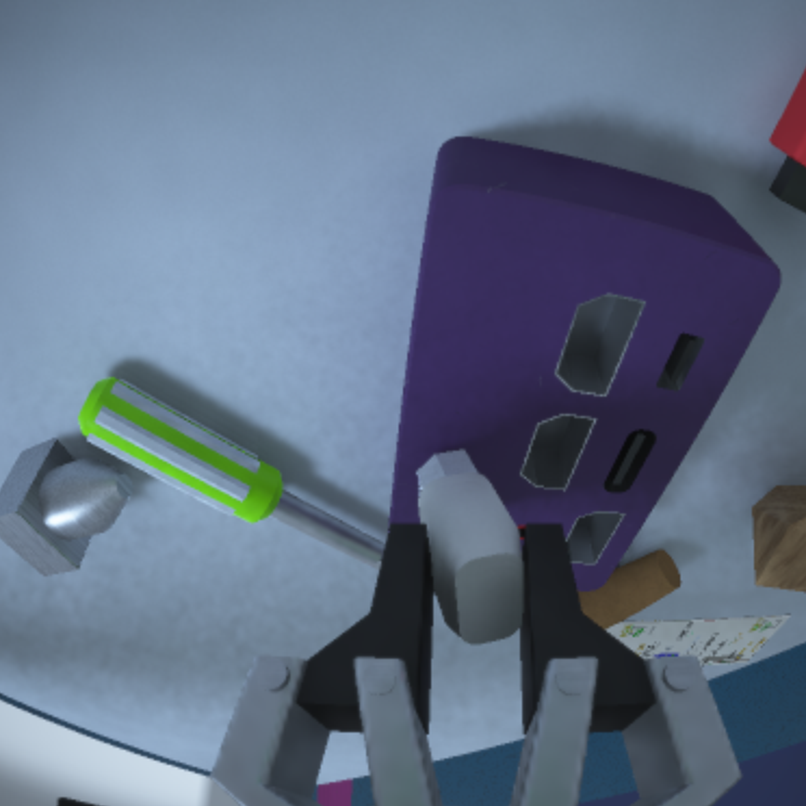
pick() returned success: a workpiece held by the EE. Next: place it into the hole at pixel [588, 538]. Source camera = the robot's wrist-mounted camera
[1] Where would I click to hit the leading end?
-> (443, 496)
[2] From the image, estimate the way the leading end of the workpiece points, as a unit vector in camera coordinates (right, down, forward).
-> [-0.26, -0.52, 0.81]
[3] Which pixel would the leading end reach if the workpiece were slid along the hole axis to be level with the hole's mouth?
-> (443, 480)
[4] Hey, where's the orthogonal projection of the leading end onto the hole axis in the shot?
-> (591, 553)
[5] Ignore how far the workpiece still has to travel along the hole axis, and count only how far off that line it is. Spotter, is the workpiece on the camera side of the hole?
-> Yes
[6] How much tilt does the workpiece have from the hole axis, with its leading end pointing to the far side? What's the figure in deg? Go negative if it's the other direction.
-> 17
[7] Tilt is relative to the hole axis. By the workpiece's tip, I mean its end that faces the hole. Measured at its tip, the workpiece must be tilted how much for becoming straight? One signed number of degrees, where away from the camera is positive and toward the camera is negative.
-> -17°
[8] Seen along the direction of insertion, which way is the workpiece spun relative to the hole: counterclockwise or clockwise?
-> It's spun counterclockwise.
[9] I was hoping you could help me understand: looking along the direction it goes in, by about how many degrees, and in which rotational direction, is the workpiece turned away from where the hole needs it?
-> 10° counterclockwise
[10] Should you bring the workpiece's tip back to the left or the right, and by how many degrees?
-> The right, 16°
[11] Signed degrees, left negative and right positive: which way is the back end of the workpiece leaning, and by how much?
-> +16°
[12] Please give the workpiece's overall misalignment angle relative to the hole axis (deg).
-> 23
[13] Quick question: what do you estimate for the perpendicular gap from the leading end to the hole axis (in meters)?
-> 0.0404
